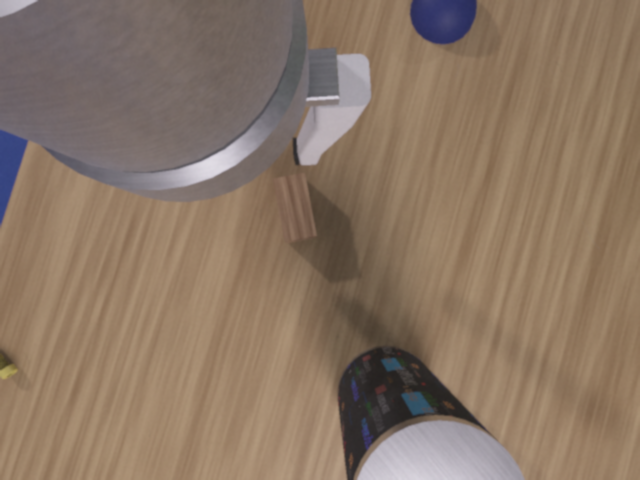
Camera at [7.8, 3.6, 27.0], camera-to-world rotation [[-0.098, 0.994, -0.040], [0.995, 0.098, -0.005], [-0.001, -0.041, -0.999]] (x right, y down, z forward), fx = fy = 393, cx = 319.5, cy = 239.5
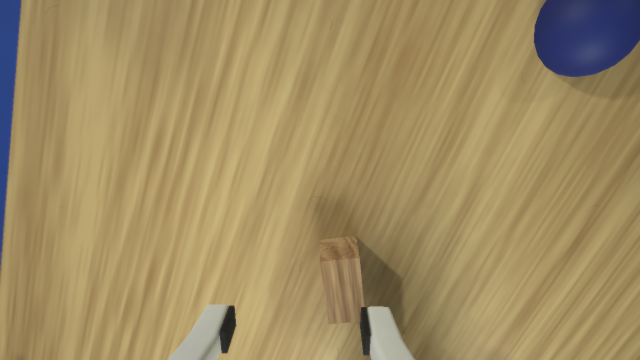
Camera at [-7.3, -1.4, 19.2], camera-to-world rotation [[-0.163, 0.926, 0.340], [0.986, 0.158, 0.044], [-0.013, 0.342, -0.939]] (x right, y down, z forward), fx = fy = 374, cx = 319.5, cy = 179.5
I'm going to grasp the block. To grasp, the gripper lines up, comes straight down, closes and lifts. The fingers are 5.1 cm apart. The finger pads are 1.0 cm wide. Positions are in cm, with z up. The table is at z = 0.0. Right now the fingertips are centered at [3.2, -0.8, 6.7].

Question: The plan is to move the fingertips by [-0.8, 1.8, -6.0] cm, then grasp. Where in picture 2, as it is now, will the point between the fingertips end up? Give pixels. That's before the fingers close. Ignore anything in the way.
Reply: [339, 235]

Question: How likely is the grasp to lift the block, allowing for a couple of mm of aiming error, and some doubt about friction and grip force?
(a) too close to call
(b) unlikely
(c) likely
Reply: b

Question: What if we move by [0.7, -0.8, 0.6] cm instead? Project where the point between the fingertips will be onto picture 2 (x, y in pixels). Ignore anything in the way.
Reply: [274, 336]

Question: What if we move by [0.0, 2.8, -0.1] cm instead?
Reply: [365, 323]

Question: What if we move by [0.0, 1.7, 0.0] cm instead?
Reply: [338, 321]
